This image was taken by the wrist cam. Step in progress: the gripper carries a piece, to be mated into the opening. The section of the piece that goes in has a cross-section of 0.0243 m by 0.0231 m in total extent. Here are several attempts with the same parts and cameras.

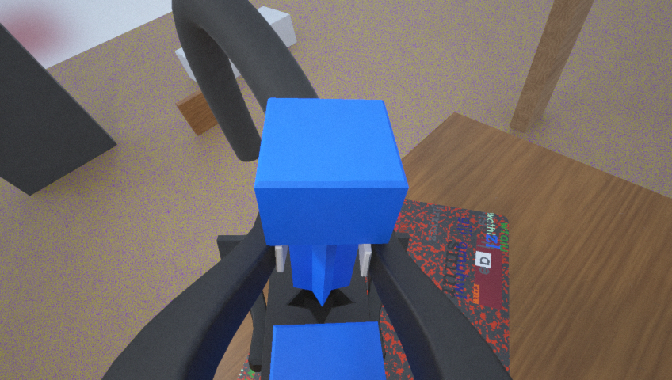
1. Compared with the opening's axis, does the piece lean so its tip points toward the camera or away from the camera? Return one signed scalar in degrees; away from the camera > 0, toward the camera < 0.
1
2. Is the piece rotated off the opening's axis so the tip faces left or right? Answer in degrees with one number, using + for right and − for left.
0
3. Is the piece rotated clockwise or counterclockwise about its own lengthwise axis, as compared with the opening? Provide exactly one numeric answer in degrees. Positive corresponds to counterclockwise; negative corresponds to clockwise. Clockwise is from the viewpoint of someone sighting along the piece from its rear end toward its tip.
0
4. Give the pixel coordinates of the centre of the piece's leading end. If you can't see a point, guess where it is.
[321, 278]

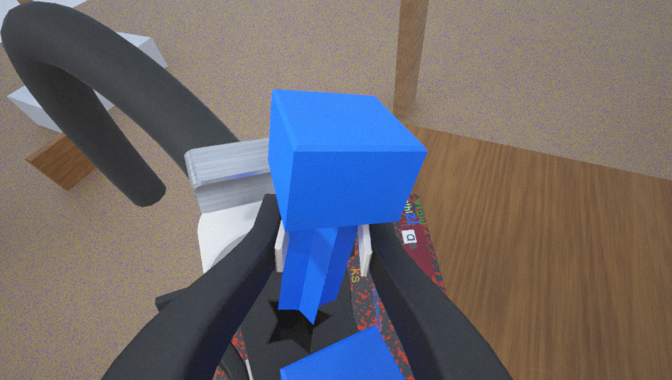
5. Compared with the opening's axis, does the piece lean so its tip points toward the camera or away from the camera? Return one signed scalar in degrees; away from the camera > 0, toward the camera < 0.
-8
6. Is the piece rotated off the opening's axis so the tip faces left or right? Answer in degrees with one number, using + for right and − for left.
-5
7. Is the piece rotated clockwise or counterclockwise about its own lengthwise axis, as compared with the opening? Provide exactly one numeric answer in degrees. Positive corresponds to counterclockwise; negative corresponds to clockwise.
-9
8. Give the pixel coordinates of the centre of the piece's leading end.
[305, 297]

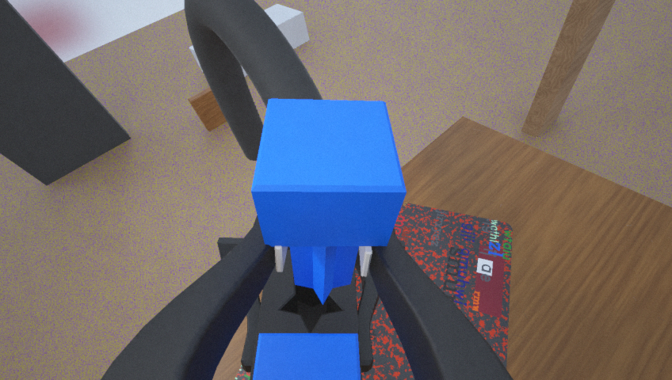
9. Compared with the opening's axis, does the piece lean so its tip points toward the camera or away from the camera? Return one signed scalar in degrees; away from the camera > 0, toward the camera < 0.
1
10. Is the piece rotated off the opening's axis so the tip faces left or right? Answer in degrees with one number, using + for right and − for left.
1
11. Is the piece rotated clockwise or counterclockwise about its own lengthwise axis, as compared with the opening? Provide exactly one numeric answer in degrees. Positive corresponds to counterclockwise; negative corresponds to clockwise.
1
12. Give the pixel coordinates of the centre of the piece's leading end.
[322, 276]

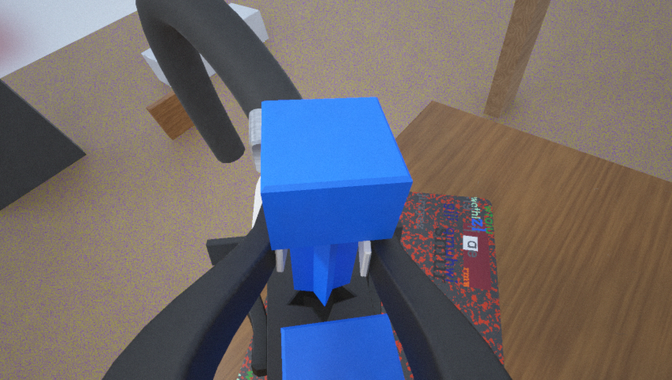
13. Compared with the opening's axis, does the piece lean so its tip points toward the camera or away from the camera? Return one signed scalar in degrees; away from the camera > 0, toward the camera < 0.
0
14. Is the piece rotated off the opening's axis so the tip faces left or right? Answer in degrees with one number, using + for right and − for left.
0
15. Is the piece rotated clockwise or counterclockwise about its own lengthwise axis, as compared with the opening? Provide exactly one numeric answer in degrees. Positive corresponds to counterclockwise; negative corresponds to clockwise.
0
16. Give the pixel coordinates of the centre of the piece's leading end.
[321, 278]

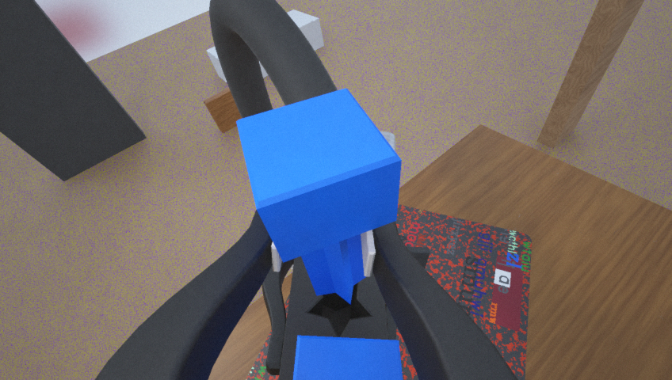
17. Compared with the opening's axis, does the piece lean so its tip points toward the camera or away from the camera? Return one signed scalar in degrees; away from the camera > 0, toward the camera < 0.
3
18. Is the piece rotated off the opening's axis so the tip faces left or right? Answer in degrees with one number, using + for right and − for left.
9
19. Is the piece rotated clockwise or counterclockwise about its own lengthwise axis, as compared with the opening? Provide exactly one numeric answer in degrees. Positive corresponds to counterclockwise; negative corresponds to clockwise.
21
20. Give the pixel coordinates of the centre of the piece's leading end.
[340, 278]

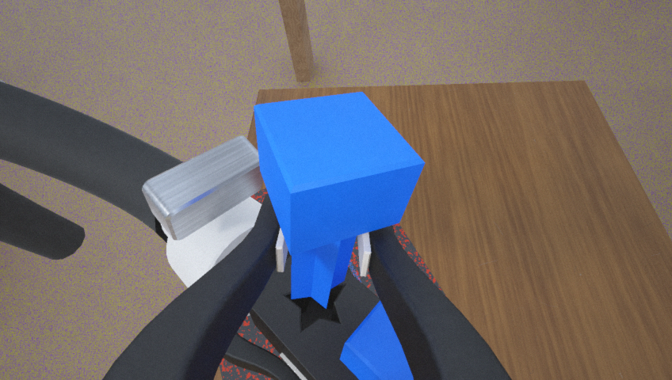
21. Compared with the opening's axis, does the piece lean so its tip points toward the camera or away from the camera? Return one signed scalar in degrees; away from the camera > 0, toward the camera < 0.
-3
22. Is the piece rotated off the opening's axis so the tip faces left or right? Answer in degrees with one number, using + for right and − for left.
-3
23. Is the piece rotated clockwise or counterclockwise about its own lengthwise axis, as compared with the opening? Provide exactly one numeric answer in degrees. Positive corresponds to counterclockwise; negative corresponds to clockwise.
-25
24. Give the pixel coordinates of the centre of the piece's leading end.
[315, 282]

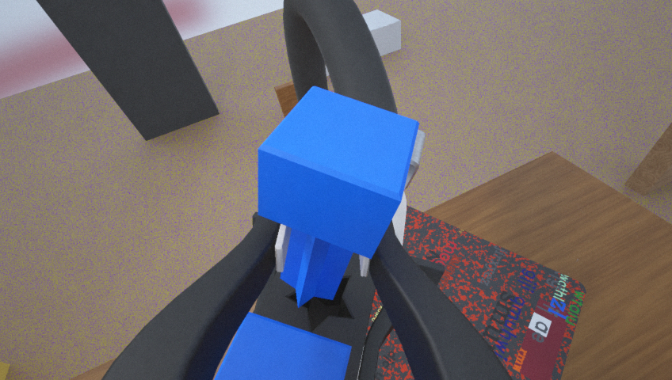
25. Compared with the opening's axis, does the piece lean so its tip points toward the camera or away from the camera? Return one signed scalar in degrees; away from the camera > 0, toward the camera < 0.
-2
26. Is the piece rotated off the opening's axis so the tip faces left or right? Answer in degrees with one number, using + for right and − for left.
-7
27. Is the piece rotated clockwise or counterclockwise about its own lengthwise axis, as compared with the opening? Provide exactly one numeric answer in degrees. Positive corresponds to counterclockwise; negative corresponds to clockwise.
-2
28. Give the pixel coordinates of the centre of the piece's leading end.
[309, 282]
